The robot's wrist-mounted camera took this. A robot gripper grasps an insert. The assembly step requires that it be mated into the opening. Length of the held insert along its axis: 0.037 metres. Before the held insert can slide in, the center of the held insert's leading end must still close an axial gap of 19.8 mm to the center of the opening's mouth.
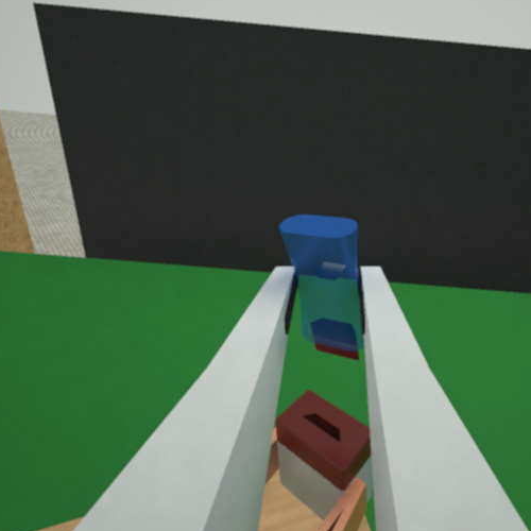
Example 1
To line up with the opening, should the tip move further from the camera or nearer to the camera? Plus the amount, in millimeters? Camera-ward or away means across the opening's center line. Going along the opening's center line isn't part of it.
Nearer, 4.6 mm
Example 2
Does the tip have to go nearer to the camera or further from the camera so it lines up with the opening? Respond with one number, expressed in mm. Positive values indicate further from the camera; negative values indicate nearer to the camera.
-4.6
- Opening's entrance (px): [323, 424]
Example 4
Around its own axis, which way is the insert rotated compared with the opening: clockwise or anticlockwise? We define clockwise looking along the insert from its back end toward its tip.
Anticlockwise
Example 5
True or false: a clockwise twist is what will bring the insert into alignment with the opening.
True
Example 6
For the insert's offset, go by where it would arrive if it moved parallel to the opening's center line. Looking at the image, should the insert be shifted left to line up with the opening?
Yes
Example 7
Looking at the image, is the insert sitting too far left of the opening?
No
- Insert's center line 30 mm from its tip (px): [322, 253]
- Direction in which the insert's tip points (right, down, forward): [0.12, 0.90, 0.42]
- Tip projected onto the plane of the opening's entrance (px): [339, 410]
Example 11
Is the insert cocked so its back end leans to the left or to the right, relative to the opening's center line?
Left
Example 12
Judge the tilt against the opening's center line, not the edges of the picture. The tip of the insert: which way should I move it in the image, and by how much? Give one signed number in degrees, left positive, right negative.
7°
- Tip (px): [339, 351]
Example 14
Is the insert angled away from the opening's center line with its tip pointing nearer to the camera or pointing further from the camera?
Further
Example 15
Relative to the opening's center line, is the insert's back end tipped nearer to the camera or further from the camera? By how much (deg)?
Nearer, 5°
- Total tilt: 9°
